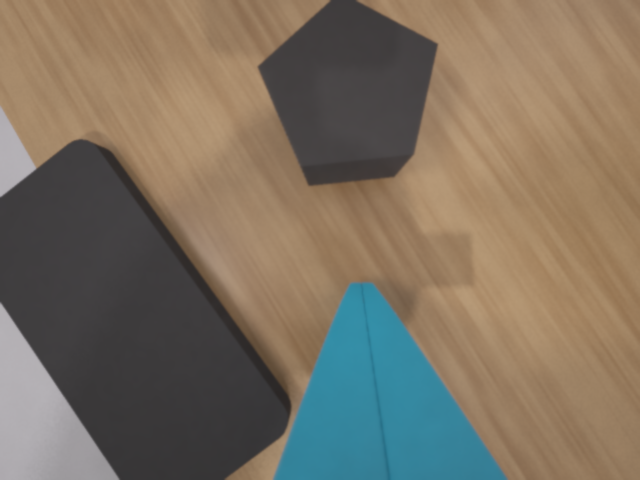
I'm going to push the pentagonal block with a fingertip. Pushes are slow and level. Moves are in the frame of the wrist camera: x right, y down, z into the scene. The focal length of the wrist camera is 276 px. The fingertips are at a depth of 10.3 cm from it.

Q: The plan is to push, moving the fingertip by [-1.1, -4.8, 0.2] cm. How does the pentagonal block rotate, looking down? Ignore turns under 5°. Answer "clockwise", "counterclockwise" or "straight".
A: clockwise

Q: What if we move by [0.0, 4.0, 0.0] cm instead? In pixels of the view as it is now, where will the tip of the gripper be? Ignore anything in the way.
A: [360, 393]
